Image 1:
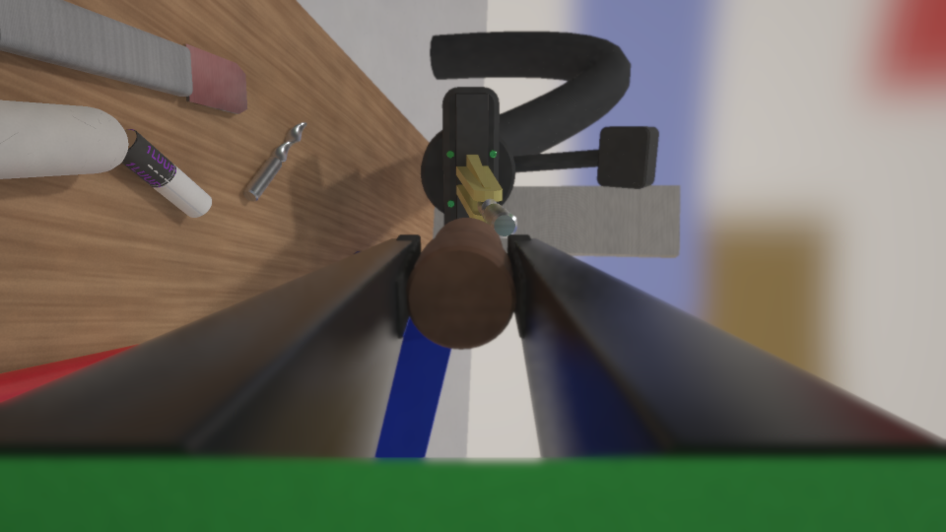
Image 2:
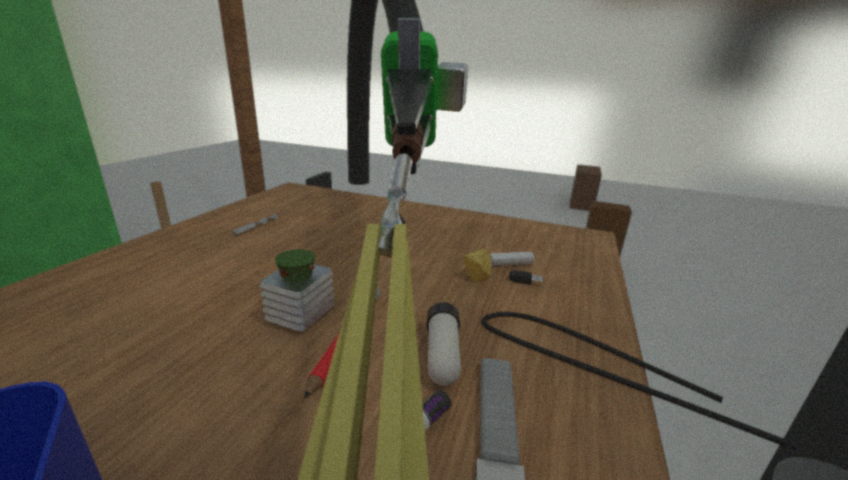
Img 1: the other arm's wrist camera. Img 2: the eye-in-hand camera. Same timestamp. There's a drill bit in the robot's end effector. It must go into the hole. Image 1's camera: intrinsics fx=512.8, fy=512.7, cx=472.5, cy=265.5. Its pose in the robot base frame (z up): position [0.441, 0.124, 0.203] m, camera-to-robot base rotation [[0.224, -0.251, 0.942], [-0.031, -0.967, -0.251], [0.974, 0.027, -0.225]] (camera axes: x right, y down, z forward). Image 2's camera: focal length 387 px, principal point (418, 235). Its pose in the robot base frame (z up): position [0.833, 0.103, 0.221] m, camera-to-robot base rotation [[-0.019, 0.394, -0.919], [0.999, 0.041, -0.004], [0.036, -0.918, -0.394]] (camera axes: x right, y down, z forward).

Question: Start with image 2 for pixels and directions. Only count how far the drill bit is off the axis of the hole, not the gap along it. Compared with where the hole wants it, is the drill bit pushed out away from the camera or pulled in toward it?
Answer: Pulled in
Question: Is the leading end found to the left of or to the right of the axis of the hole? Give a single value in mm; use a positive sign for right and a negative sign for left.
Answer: -1
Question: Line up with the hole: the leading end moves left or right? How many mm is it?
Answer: 1 mm right
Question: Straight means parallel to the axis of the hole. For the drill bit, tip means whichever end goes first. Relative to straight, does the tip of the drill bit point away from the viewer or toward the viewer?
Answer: toward
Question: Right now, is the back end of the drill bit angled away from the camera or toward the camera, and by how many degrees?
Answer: Away from the camera, 5 degrees
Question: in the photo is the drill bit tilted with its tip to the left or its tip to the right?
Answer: right
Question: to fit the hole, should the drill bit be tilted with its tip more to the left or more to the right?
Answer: left
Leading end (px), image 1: (504, 225)
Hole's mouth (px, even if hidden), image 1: (467, 252)
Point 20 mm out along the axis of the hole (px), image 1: (469, 236)
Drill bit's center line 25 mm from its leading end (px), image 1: (496, 217)
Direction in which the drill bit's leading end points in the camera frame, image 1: [0.06, 0.21, -0.98]
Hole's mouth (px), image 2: (406, 152)
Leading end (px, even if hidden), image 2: (403, 160)
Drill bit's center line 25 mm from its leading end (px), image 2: (399, 184)
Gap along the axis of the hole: 39 mm
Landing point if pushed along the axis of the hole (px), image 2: (405, 136)
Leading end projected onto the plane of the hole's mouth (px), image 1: (509, 254)
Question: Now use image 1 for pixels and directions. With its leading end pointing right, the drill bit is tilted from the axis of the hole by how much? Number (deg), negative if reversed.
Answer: 5
